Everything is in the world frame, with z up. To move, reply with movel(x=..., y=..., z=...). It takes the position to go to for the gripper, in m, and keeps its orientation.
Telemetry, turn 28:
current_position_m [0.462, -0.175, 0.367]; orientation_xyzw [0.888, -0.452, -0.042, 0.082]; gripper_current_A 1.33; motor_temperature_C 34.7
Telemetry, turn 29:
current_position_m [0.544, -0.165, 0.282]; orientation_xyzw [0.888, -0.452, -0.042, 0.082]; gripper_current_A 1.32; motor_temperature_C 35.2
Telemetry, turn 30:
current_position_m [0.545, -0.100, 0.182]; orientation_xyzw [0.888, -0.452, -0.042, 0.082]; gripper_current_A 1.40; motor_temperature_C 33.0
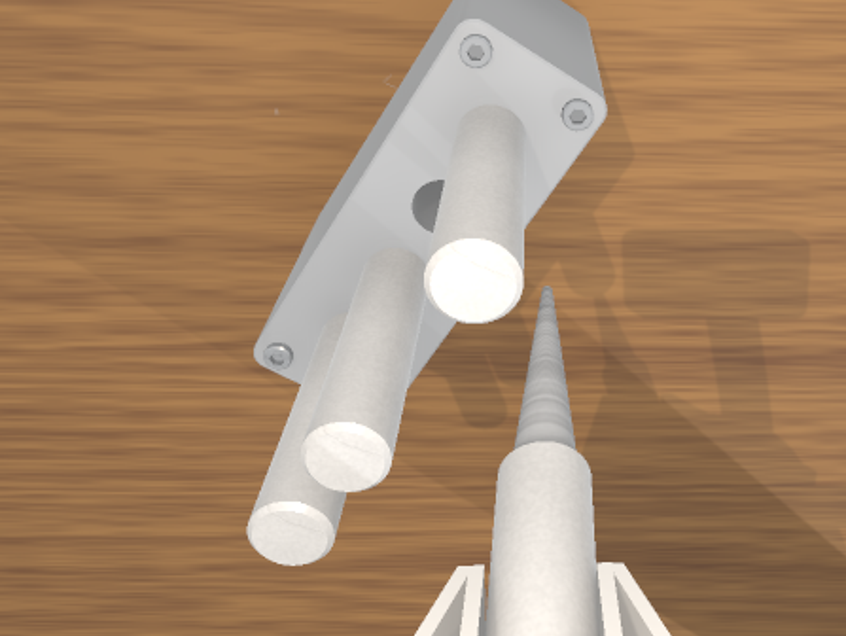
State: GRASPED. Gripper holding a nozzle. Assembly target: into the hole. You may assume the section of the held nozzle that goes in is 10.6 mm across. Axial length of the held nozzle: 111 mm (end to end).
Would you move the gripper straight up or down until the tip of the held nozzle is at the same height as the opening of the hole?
movel(x=0.545, y=-0.100, z=0.173)

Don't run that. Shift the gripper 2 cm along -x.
movel(x=0.525, y=-0.100, z=0.182)

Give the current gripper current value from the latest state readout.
1.40 A
